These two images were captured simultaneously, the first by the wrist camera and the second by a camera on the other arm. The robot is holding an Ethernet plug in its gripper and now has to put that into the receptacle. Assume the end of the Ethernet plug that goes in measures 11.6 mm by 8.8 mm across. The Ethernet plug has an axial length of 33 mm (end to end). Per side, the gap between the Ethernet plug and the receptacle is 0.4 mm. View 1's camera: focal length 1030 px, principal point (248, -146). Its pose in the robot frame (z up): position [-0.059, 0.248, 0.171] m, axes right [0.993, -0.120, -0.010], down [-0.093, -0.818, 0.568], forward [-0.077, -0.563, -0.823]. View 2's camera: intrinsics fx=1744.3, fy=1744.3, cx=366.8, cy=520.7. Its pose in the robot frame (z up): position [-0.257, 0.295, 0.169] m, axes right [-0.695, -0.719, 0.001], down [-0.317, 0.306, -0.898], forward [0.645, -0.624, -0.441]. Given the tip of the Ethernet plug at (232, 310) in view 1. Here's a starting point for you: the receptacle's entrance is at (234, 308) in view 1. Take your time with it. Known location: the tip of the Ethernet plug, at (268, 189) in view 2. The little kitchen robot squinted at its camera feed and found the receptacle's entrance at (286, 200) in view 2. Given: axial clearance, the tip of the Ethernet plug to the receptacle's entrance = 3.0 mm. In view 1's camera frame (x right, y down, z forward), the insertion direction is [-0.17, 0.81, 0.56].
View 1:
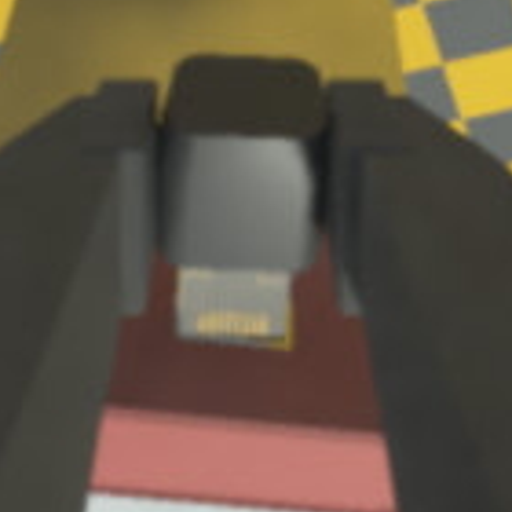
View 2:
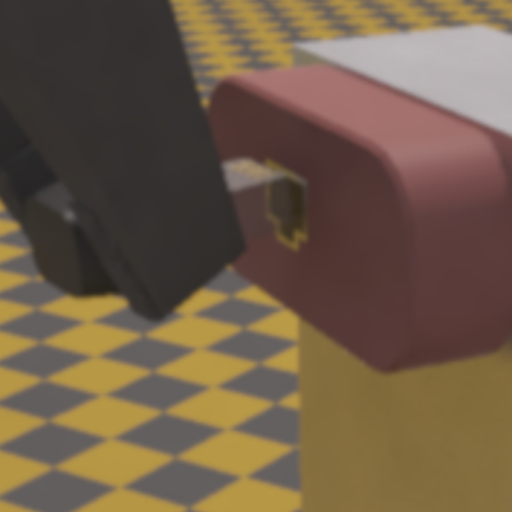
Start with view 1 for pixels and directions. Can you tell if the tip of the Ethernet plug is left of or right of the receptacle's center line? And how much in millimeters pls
0 mm
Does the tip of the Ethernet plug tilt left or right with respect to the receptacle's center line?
right
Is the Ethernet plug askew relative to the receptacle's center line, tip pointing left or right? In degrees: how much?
right, 8 degrees
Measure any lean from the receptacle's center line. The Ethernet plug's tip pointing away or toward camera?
toward
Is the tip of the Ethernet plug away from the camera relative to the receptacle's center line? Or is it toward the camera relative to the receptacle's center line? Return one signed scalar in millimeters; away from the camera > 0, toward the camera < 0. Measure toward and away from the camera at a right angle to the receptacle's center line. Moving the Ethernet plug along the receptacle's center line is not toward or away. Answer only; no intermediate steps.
-2
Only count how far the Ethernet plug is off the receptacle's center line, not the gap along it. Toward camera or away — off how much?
2 mm toward the camera.
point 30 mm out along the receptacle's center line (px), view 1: (282, 144)
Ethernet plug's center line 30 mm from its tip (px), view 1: (245, 119)
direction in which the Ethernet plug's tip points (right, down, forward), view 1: [-0.05, 0.87, 0.50]
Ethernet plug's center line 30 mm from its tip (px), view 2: (75, 241)
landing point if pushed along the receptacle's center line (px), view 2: (288, 186)
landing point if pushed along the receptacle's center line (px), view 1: (228, 324)
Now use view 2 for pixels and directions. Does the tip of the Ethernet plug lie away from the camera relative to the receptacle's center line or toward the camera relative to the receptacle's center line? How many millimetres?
toward, 1 mm
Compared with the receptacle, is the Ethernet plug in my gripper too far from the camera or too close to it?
It's too close to the camera.
